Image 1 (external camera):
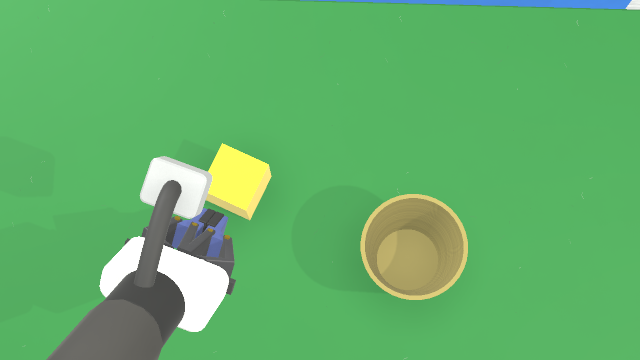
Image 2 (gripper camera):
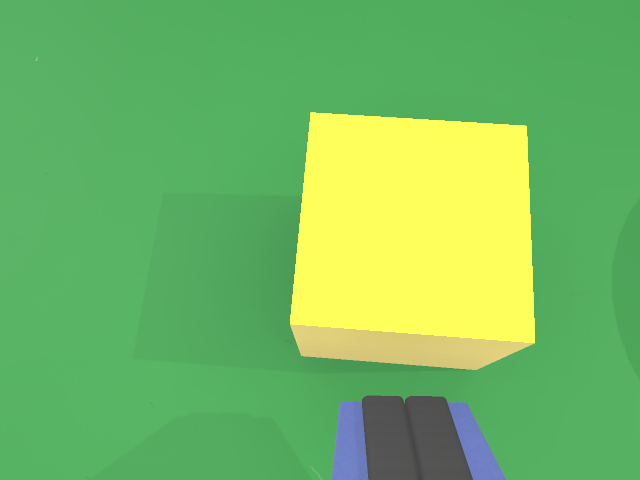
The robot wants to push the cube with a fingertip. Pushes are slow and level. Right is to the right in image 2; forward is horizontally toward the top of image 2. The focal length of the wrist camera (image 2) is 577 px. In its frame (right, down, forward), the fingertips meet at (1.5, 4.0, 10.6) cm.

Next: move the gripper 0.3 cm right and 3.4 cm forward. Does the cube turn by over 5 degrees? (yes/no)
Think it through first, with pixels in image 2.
The push goes from (401, 454) to (409, 275).
In image 2, it goes mostly up.
The center of mass is at (401, 253). Projected to the push's height, it's at (408, 235).
The push's line passes through the center of mass.
Pushing up, through the center of mass, slides it with almost no turn.
Answer: no
